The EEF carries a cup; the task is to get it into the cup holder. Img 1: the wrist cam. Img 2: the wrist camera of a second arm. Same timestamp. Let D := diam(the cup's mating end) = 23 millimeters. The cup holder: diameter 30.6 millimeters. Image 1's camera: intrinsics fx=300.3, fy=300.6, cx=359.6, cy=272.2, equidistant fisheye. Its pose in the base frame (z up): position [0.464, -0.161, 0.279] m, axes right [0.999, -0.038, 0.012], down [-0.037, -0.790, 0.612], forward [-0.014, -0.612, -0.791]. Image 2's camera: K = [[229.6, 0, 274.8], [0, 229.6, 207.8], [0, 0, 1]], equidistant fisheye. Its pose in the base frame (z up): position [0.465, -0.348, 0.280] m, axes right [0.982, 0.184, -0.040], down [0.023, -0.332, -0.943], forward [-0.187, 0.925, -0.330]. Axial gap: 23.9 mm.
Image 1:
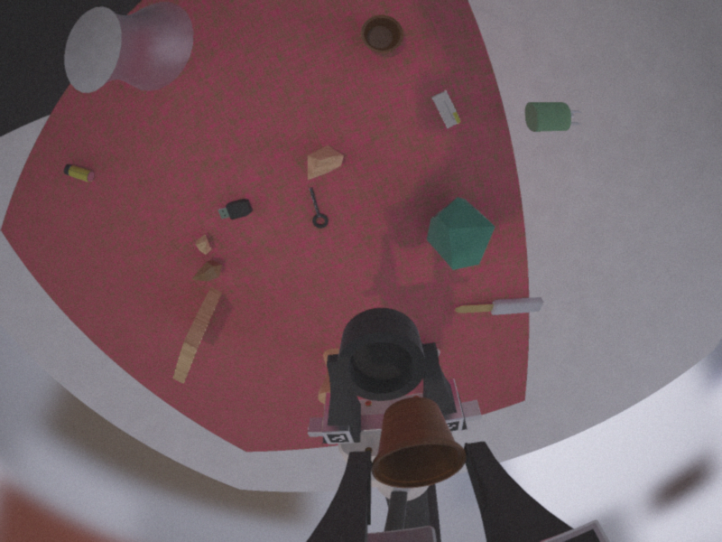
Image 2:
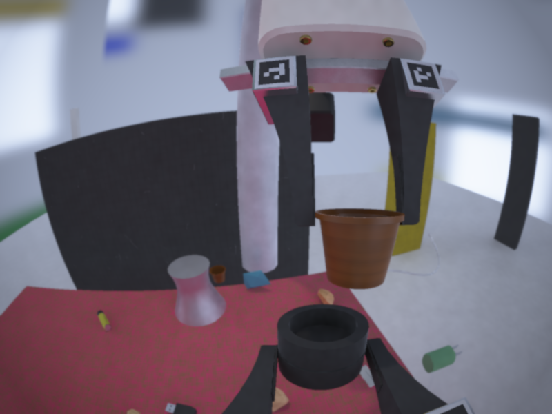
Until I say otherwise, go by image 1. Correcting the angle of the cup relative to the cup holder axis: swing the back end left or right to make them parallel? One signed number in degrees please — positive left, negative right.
2

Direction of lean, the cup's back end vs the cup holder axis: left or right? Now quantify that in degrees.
2 degrees right

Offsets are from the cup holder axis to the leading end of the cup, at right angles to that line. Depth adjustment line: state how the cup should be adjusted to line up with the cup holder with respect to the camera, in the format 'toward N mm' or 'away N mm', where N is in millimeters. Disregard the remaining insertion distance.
toward 7 mm

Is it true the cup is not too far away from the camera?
No

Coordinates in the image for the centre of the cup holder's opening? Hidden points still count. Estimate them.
(381, 369)

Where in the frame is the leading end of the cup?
(411, 415)

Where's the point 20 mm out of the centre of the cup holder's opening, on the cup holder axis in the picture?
(381, 399)

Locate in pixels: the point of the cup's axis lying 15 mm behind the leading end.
(416, 445)

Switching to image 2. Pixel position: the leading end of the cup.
(355, 277)

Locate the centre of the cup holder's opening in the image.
(323, 323)

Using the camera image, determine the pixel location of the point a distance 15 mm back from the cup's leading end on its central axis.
(358, 239)

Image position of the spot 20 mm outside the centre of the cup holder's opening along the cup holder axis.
(324, 282)

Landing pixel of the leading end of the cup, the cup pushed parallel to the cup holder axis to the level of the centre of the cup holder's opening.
(351, 329)

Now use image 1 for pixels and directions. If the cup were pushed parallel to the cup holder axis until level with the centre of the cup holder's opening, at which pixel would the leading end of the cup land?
(407, 378)
